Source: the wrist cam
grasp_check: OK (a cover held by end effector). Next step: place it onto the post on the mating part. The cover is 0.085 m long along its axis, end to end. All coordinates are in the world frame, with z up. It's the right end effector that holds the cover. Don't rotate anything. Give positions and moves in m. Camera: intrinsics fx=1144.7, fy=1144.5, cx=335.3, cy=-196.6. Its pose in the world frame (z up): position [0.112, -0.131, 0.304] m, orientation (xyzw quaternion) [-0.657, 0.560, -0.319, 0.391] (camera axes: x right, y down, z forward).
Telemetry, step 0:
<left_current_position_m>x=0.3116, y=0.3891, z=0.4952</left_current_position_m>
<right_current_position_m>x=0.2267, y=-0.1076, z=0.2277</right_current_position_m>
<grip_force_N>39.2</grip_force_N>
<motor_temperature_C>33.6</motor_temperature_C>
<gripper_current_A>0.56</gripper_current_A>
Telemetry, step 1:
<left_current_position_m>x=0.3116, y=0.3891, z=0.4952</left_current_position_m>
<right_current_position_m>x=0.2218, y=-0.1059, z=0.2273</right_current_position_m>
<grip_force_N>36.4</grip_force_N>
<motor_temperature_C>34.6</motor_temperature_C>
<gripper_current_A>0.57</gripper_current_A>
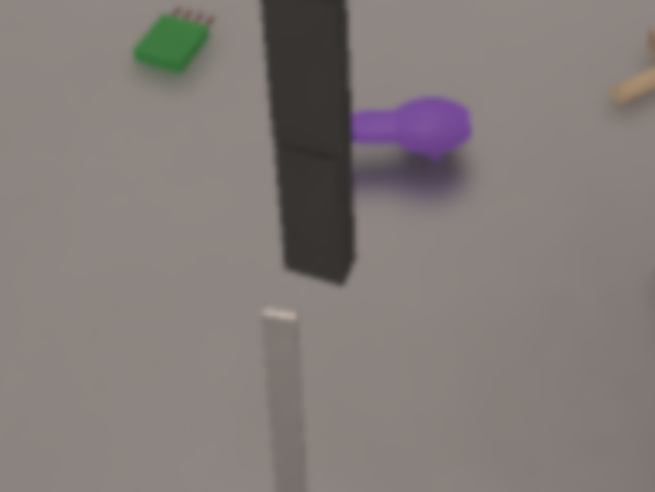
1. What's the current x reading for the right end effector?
0.2218 m
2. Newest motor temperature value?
34.6 C
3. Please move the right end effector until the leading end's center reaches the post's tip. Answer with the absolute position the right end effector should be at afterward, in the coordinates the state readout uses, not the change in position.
x=0.2215, y=-0.0993, z=0.2162
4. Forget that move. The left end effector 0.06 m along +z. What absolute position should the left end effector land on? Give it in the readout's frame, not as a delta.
x=0.3116, y=0.3891, z=0.5552
